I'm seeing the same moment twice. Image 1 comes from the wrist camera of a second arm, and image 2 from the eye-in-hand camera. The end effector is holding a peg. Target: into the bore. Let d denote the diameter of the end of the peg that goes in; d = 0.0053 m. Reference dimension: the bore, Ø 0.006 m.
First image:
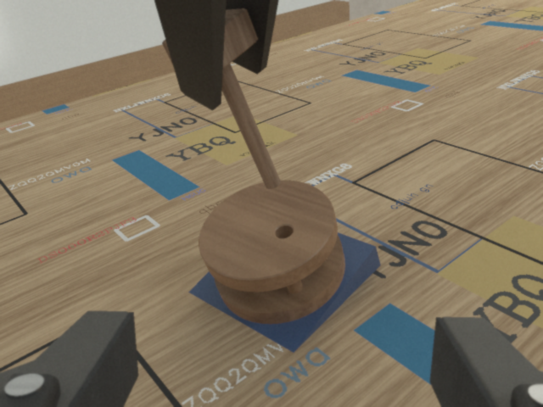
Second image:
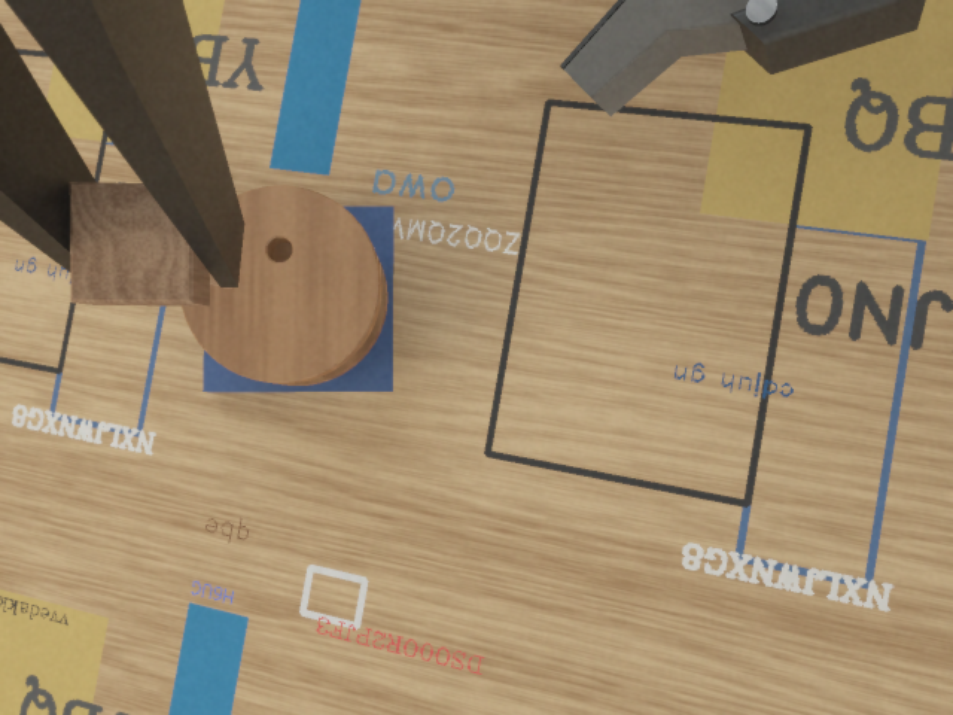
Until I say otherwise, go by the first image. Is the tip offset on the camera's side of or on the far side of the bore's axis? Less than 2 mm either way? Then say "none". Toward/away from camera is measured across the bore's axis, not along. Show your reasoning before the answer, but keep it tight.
The first image: tip at (273, 183), bore at (283, 231)
The second image: tip at (227, 276), bore at (279, 249)
Let g be the gap along the axis, d the offset away from the first image's camera, and s the offset to the right in the first image
s ≈ 1.3 mm
In the first image it looks 15.9 mm out along the axis: 0.73 g + 0.68 d = 15.9
In the second image it looks 12.1 mm across the axis (down is positive): 1.0 d + 0.07 s = 12.1
Solving: g = 10.6 mm, d = 12.0 mm
Answer: Far side
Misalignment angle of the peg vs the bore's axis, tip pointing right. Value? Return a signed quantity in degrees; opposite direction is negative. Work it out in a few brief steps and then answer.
Tip at (273, 183)
30 mm back along its center line: (239, 106)
If it were straight, that would be at (248, 105)
The difference has a component of 9.6 px left
At about 3.42 px/mm, that's 9.6 / 3.42 = 2.8 mm
Its rear end leans asin(2.8 / 30) = 5° that way, so its tip points right
Answer: 5
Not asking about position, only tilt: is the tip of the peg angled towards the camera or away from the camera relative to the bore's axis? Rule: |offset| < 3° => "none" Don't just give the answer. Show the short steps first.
If it were straight, the peg would be seen about 53° from end-on
It's seen about 55° from end-on
Its rear end leans 55 - 53 = 2° away from the camera, so its tip points towards the camera
Answer: none
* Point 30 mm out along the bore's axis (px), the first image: (260, 157)
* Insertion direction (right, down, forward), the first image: [0.24, 0.74, 0.63]
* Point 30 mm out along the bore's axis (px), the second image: (244, 215)
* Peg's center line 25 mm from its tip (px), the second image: (193, 264)
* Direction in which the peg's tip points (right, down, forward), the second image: [-0.08, -0.03, 1.00]
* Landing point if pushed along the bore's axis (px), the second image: (241, 284)
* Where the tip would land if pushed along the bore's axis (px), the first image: (280, 207)
